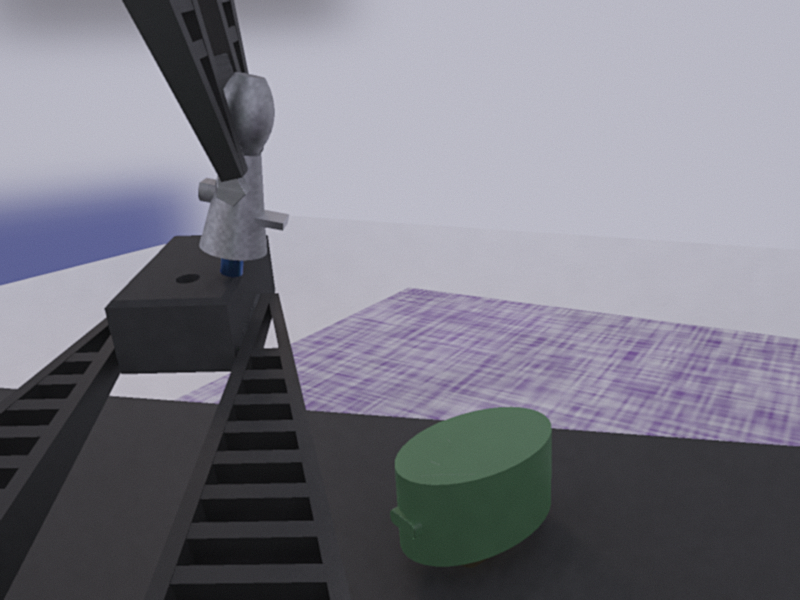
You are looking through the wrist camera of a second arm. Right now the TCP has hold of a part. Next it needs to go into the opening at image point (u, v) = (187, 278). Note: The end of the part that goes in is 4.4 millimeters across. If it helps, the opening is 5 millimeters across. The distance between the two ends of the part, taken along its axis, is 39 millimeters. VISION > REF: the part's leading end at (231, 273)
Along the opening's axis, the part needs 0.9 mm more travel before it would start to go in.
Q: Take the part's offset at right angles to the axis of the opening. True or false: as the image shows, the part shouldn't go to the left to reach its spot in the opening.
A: False

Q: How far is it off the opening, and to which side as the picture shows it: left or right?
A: 9 mm to the right

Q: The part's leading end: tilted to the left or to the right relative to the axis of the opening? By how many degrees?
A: Left, 13.5°

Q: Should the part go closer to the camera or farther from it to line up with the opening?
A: Farther

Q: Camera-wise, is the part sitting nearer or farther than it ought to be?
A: nearer

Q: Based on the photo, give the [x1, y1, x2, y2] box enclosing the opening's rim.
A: [175, 273, 200, 283]

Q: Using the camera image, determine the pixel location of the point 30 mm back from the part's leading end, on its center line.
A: (245, 125)

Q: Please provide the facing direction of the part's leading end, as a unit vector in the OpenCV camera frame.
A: [-0.19, 0.91, 0.37]

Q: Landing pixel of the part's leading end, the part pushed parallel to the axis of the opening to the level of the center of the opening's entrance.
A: (231, 277)

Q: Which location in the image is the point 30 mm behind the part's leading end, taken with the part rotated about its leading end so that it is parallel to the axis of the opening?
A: (206, 123)
